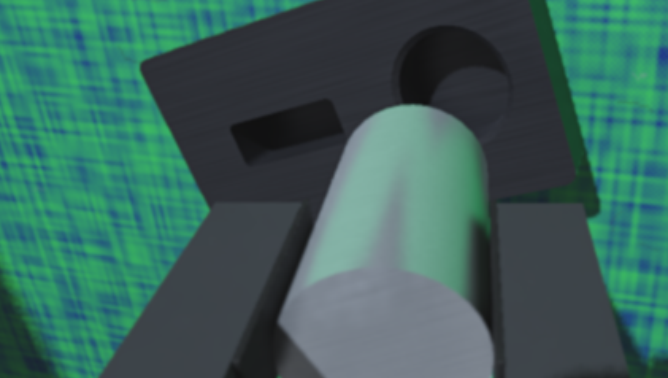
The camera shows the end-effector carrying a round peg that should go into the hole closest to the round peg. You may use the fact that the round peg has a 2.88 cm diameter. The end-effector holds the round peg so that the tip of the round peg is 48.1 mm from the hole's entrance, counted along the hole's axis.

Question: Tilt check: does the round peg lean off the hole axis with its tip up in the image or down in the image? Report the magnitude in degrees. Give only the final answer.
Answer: Up, 3°
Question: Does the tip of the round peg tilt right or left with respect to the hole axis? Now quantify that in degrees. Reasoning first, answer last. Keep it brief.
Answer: Tip at (414, 174)
50 mm back along its center line: (388, 332)
If it were straight, that would be at (295, 312)
The difference has a component of 87.1 px right
At about 6.79 px/mm, that's 87.1 / 6.79 = 12.8 mm
Its tail end leans asin(12.8 / 50) = 15° that way, so its tip points left
Final answer: Left, 15°
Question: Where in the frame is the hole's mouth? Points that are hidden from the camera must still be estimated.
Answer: (451, 90)
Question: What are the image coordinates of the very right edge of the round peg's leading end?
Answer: (487, 173)
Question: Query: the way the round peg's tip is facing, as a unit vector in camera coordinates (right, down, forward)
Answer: [-0.01, -0.52, 0.85]
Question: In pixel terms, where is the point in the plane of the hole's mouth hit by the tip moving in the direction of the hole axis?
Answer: (477, 103)
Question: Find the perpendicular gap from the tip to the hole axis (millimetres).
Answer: 7.4 mm
